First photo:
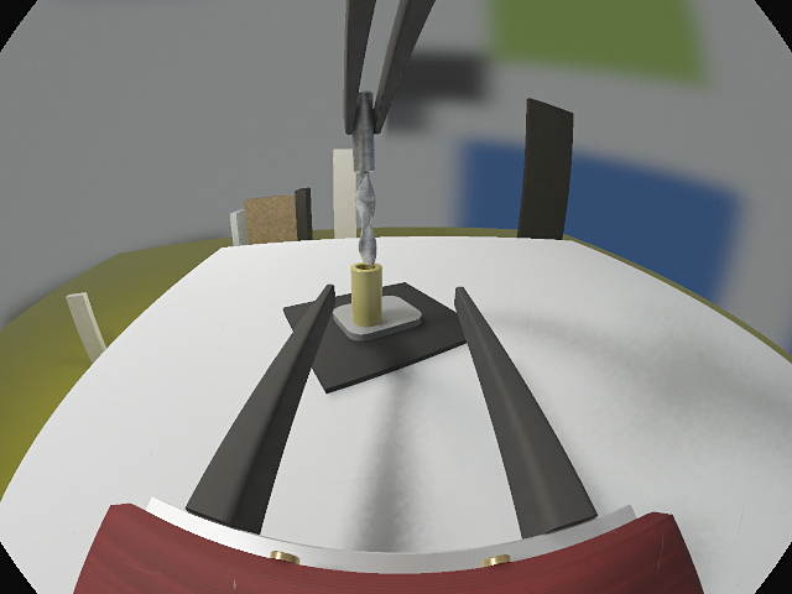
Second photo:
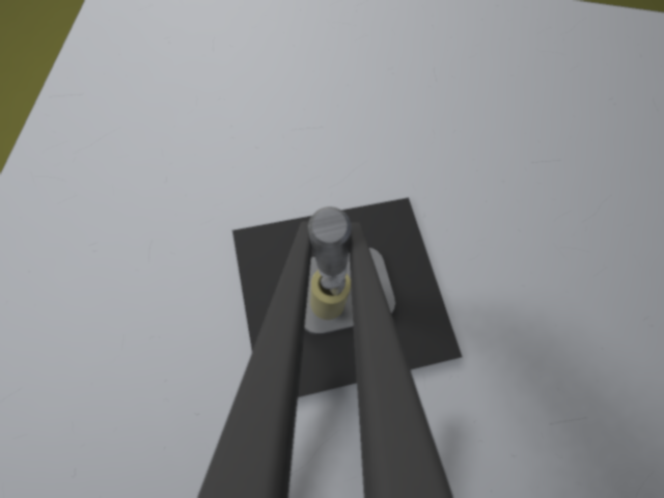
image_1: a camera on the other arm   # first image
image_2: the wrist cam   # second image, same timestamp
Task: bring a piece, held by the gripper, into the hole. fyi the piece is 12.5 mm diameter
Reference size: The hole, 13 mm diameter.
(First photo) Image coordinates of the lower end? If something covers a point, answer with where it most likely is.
(368, 261)

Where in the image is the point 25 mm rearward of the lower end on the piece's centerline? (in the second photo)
(333, 276)

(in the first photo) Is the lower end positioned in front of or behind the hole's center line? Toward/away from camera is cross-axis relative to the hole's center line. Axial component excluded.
in front

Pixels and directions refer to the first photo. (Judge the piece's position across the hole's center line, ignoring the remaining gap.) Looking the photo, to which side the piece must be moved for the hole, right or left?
Left

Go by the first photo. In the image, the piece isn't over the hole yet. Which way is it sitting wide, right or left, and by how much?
Right, 1.5 mm

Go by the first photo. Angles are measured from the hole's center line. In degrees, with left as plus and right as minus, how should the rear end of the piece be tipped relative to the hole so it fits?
-2°

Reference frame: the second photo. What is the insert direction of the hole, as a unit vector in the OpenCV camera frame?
[-0.06, 0.38, 0.92]

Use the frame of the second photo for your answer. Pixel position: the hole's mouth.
(331, 284)

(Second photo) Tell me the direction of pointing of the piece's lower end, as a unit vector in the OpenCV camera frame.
[0.01, 0.26, 0.97]

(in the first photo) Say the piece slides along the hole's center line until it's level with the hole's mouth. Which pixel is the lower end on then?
(368, 266)

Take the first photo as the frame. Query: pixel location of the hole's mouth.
(366, 266)

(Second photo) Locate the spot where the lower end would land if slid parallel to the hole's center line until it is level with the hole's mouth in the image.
(333, 286)

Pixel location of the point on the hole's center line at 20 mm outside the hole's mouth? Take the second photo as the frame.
(333, 272)

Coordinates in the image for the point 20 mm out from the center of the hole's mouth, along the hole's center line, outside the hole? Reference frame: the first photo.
(365, 237)

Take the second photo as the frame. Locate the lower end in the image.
(333, 284)

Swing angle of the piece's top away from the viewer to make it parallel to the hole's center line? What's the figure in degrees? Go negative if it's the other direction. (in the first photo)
8

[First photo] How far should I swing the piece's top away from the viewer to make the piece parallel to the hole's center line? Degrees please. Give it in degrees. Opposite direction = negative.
8

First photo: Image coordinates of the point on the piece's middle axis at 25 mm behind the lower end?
(366, 226)
